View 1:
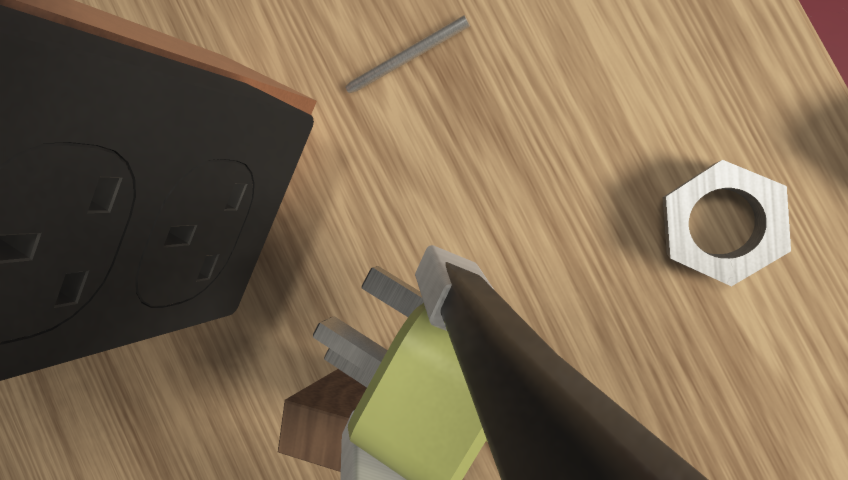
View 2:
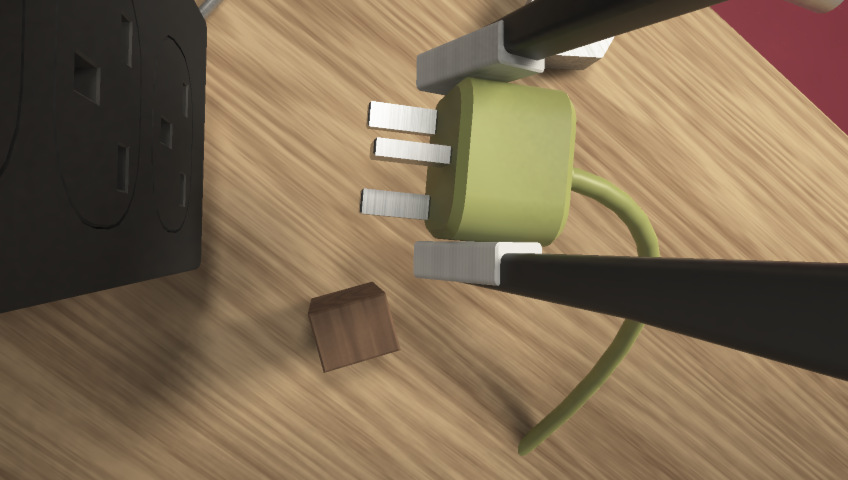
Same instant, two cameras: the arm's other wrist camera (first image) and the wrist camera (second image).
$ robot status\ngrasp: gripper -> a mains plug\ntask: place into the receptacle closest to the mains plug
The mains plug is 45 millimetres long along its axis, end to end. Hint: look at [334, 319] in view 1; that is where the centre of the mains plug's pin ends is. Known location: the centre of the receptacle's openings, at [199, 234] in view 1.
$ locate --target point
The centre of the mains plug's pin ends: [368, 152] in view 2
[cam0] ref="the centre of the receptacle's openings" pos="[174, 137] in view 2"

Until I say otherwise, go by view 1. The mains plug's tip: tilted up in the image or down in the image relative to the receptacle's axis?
Up
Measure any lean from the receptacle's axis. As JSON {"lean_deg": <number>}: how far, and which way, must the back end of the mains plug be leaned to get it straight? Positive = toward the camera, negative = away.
{"lean_deg": 3.7}
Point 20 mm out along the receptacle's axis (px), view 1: [260, 269]
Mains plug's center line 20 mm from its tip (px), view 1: [402, 362]
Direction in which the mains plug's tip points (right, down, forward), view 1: [-0.85, -0.50, 0.19]
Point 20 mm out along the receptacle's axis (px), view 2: [265, 142]
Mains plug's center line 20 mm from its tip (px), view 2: [449, 162]
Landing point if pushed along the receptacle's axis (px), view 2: [174, 143]
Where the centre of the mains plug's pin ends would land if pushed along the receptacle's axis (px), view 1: [197, 239]
